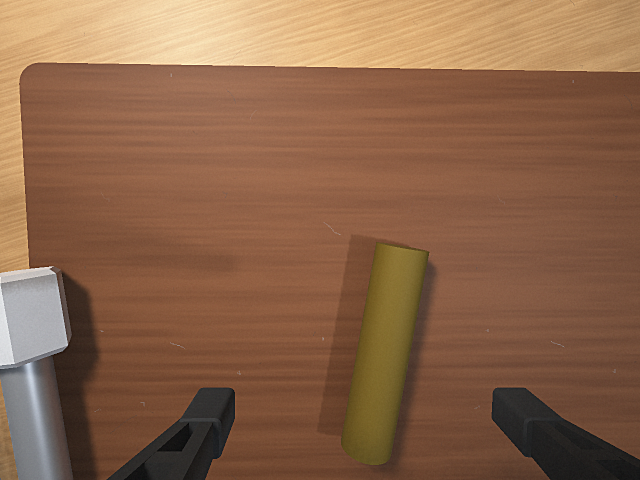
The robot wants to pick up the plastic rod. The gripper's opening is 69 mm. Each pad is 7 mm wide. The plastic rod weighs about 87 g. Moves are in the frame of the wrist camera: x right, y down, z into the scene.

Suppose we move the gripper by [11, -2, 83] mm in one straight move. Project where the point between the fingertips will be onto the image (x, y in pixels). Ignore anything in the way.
[366, 324]

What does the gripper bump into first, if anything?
Nothing

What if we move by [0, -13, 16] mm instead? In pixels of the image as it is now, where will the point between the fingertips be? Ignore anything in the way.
[357, 338]

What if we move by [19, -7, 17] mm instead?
[416, 355]

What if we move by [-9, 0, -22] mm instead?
[333, 452]
